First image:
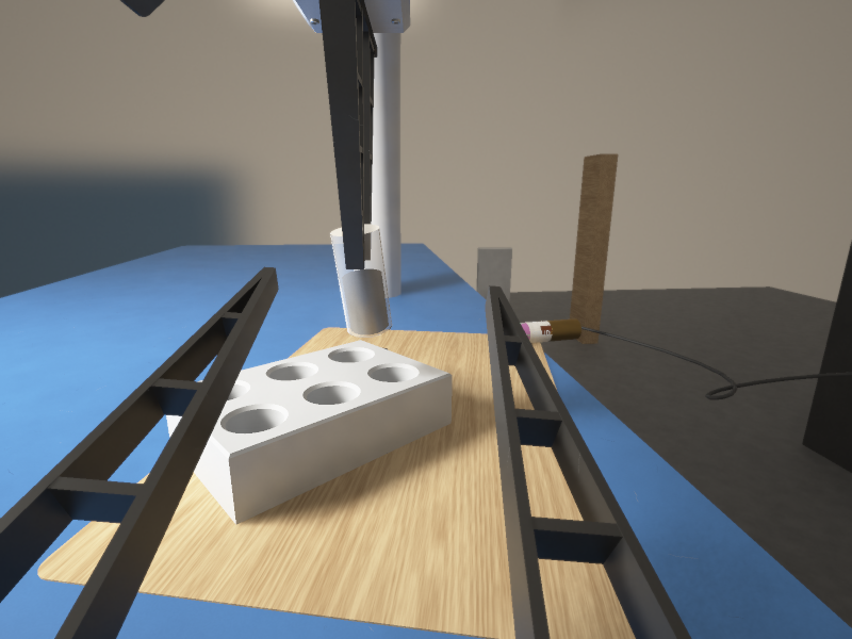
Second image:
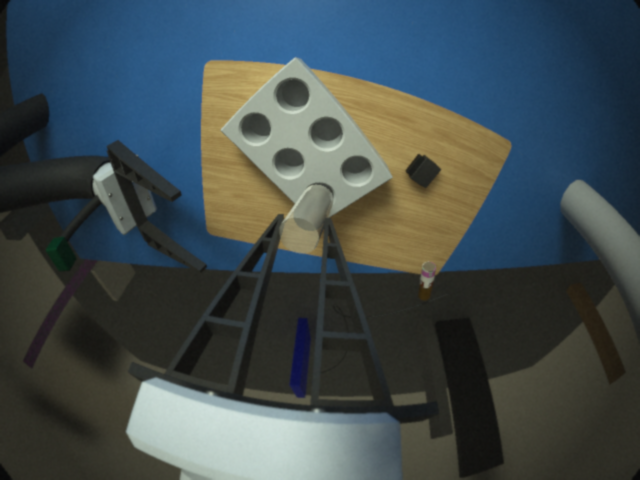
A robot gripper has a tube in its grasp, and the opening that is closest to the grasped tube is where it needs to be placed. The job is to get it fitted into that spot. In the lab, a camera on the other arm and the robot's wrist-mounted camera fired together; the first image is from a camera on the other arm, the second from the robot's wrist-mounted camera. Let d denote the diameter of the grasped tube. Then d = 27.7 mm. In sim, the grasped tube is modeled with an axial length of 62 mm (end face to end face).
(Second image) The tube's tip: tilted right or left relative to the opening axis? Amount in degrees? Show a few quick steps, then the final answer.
Tip at [318, 199]
50 mm back along its center line: [303, 227]
If it were straight, that would be at [313, 234]
The difference has a component of 11.1 px left
At about 1.43 px/mm, that's 11.1 / 1.43 = 7.8 mm
Its back end leans asin(7.8 / 50) = 9° that way, so its tip points right
So: 9° right
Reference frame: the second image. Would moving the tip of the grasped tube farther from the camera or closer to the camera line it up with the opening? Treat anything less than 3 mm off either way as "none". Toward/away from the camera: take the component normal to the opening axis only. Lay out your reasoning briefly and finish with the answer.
The second image: tip at [318, 199], opening at [319, 196]
The first image: tip at [370, 328], opening at [393, 372]
Let g be the gap along the axis, d the offset away from the second image's camera, and s the offset to the right in the second image
s ≈ -1.3 mm
In the second image it looks 2.2 mm out along the axis: 0.49 g + 0.87 d = 2.2
In the first image it looks 27.0 mm out along the axis: 0.93 g - 0.04 d + 0.37 s = 27.0
Solving: g = 29.0 mm, d = -13.8 mm
So: Farther
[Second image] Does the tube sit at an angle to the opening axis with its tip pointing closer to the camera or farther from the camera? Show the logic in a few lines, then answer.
Tip at [318, 199]
50 mm back along its center line: [303, 227]
If it were straight, that would be at [313, 234]
The difference has a component of 5.1 px closer to the camera
At about 1.13 px/mm, that's 5.1 / 1.13 = 4.5 mm
Its back end leans asin(4.5 / 50) = 5° that way, so its tip points farther from the camera
So: Farther
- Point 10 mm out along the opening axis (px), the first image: [393, 357]
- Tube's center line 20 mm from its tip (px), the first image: [365, 298]
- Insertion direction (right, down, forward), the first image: [0.00, 0.96, 0.26]
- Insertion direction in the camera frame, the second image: [0.05, -0.63, 0.77]
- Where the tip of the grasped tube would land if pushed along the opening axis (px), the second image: [320, 184]
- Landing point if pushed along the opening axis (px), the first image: [371, 372]
